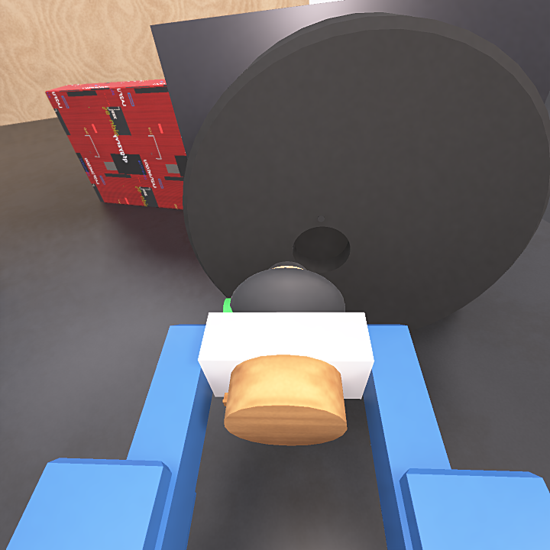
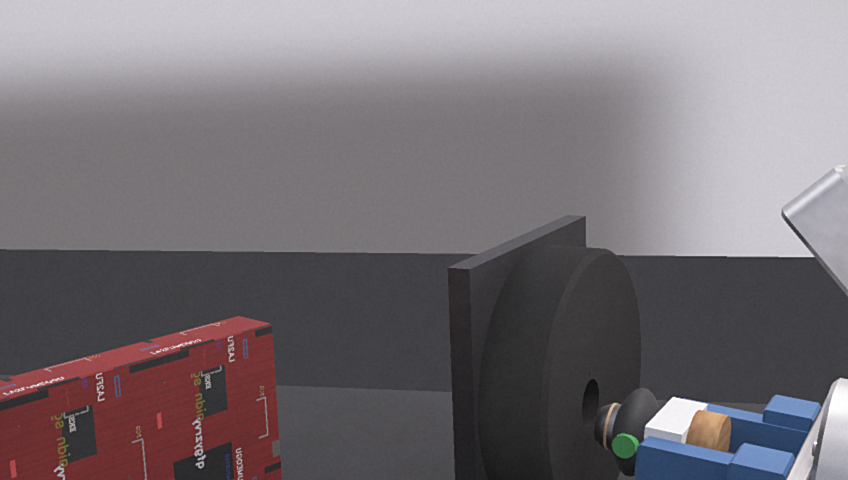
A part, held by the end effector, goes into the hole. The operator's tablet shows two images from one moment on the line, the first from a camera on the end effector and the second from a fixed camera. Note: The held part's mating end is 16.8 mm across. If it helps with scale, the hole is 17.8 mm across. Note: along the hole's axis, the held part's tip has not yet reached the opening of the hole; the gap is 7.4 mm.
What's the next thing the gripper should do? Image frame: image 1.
Tilt the part's tail end 2.5 deg to the left and 5.0 deg toward the viewer, pivoting on its leading end. Shift the part 1.01 cm to the right and 0.43 cm toward the viewer. Then slide it straight in.
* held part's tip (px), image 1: [287, 276]
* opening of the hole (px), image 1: [321, 250]
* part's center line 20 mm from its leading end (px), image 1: [286, 331]
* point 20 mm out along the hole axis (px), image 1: [322, 296]
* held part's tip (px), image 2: [599, 424]
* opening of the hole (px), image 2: [590, 402]
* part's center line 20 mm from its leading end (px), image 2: [654, 436]
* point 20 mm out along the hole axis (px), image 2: [642, 409]
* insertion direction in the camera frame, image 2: [-0.87, -0.06, 0.48]
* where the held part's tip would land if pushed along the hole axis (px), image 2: [580, 421]
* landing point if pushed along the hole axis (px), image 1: [288, 261]
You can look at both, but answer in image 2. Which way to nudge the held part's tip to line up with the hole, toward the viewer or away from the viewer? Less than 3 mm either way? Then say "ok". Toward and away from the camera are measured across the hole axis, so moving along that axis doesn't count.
away
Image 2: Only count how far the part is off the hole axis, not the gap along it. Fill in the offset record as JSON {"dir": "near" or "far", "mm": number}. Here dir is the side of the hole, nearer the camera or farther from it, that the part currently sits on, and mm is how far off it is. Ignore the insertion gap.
{"dir": "near", "mm": 8.3}
